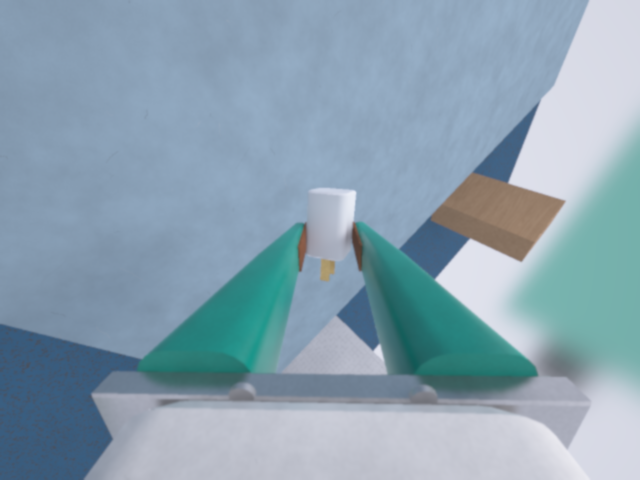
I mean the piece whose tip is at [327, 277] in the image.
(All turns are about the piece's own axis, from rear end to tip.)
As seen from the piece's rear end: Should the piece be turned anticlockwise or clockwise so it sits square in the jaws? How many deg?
anticlockwise, 17°
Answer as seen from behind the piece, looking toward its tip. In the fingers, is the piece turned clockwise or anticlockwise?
clockwise
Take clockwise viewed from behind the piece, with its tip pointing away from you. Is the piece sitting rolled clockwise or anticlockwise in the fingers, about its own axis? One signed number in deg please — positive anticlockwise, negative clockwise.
-17
